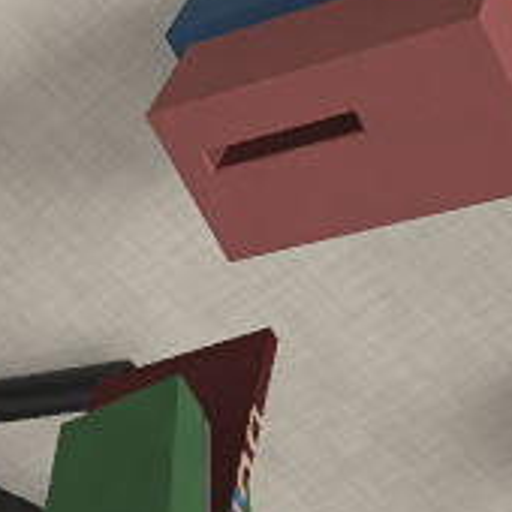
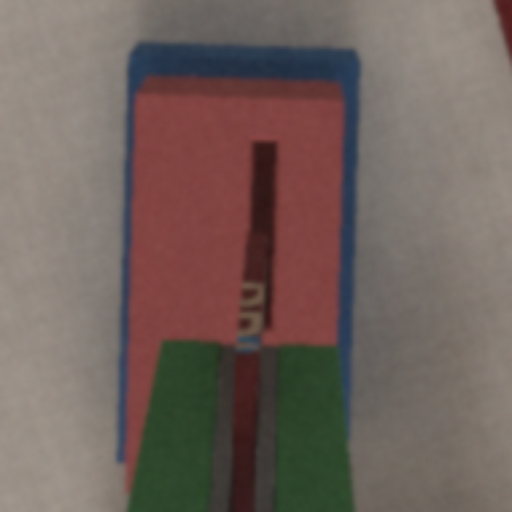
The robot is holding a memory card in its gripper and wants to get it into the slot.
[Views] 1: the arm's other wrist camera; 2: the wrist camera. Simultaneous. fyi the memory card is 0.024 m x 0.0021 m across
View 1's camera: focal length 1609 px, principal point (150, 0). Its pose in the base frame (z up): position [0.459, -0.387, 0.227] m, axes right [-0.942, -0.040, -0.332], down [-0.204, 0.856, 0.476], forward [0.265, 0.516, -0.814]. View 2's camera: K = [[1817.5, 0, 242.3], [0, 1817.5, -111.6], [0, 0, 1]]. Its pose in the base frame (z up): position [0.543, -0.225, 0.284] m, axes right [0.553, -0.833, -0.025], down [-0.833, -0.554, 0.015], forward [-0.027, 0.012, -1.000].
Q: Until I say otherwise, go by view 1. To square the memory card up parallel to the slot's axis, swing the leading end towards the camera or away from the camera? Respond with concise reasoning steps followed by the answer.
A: If it were straight, the memory card would be seen about 46° from end-on
It's seen about 40° from end-on
Its rear end leans 46 - 40 = 6° towards the camera, so its leading end points away from the camera
Answer: Towards

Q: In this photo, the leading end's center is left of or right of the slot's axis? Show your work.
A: Leading end at (186, 359), slot at (281, 142)
Gap along the axis ≈ 48.0 mm
Pushed straight in, it lands at (290, 141)
Its miss has a component of 7.5 px right
Scale that way ≈ 6.92 px/mm
Offset = 7.5 / 6.92 = 1.1 mm
Answer: Right

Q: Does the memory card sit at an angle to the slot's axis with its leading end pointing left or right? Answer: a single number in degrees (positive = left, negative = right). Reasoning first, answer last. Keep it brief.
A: Leading end at (186, 359)
10 mm back along its center line: (170, 413)
If it were straight, that would be at (159, 416)
The difference has a component of 9.3 px right
At about 8.71 px/mm, that's 9.3 / 8.71 = 1.1 mm
Its rear end leans asin(1.1 / 10) = 6° that way, so its leading end points left
Answer: 6

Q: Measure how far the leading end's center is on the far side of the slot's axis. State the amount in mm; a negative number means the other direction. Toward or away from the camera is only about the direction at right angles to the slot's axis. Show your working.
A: Leading end at (186, 359), slot at (281, 142)
Gap along the axis ≈ 48.0 mm
Pushed straight in, it lands at (290, 141)
Its miss has a component of 4.8 px towards the camera
Scale that way ≈ 5.47 px/mm
Offset = 4.8 / 5.47 = 0.9 mm
Answer: -0.9
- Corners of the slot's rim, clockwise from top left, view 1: (203, 153), (353, 112), (363, 131), (213, 171)
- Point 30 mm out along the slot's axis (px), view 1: (220, 269)
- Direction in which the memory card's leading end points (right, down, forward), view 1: [0.20, -0.43, 0.88]
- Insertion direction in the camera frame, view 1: [0.33, -0.48, 0.81]
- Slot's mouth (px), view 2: (262, 234)
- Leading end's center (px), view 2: (253, 338)
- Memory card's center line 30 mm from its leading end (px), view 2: (244, 472)
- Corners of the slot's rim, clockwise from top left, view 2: (252, 140), (277, 141), (272, 328), (247, 327)
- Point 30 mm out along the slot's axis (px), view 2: (258, 286)
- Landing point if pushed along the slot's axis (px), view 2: (260, 244)

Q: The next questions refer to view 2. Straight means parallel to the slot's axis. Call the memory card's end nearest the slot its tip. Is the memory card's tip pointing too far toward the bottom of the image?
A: No
